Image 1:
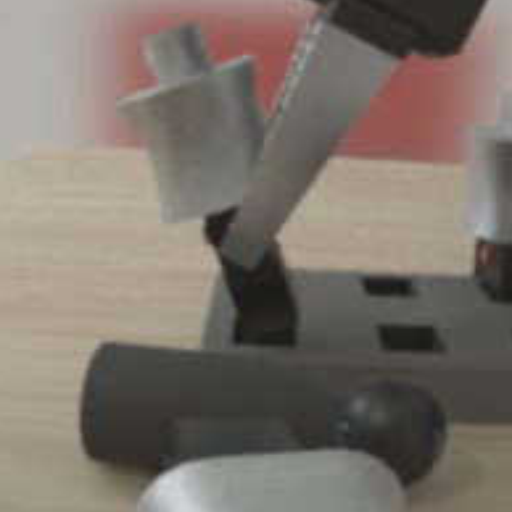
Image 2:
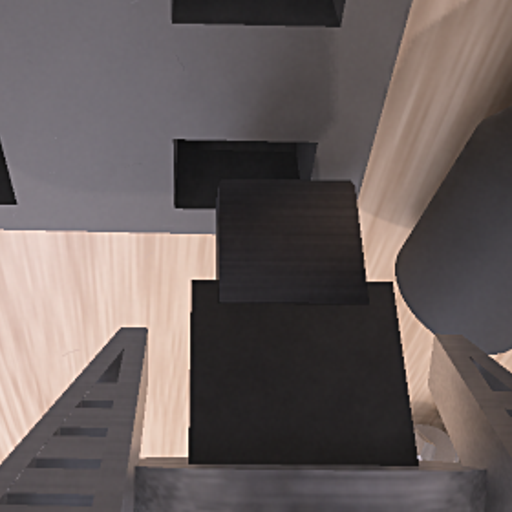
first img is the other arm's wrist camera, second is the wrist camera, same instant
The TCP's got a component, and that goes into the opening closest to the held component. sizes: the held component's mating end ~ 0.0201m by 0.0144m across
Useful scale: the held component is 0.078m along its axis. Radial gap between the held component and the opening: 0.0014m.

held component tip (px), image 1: (273, 319)
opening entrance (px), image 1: (264, 331)
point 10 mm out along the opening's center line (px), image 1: (266, 296)
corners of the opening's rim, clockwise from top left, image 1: (234, 317), (295, 320), (297, 347), (230, 344)
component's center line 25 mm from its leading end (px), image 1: (242, 230)
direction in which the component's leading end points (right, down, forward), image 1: [0.33, 0.91, 0.27]
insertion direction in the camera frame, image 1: [-0.03, 0.96, 0.29]
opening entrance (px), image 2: (242, 177)
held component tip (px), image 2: (280, 194)
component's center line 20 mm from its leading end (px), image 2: (288, 331)
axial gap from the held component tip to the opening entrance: 5.4 mm
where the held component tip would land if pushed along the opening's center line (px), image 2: (277, 168)
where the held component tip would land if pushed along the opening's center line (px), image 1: (272, 339)
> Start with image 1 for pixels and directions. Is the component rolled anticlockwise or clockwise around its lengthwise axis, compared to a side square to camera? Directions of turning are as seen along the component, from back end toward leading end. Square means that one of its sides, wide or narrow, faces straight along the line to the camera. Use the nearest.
clockwise
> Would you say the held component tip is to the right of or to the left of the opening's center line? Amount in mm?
2.3 mm right
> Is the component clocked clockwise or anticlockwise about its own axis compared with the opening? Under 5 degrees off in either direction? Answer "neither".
neither
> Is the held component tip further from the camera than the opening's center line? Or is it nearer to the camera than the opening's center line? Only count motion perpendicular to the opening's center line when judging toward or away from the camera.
nearer
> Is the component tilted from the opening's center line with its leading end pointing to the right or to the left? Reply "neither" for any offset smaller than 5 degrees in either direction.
right
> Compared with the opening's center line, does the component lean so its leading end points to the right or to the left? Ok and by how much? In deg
21.0 degrees right
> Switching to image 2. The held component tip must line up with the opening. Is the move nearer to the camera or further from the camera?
further
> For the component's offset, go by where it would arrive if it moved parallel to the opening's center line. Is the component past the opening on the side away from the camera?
No
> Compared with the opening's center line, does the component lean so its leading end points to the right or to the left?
right
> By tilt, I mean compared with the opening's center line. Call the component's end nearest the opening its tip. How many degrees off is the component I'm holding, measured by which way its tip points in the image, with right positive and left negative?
2.1°
